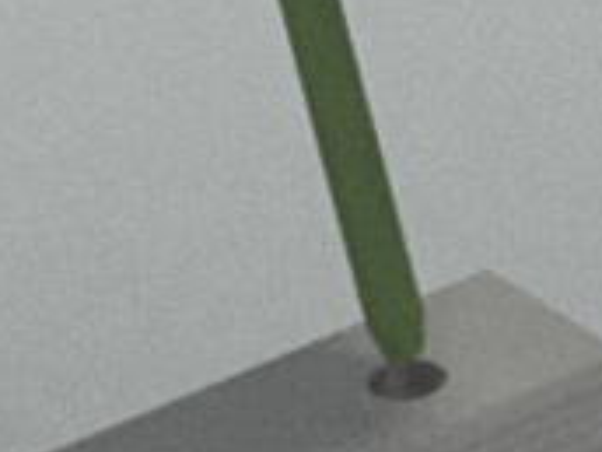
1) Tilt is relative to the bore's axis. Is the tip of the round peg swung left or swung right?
It's swung right.

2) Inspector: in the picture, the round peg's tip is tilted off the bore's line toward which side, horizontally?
Right

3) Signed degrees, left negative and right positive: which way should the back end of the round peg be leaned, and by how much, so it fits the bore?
+8°

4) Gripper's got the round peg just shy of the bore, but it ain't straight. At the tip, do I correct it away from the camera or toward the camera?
Away

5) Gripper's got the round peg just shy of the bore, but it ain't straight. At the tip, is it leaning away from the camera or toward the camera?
Toward

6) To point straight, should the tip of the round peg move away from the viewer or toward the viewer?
away
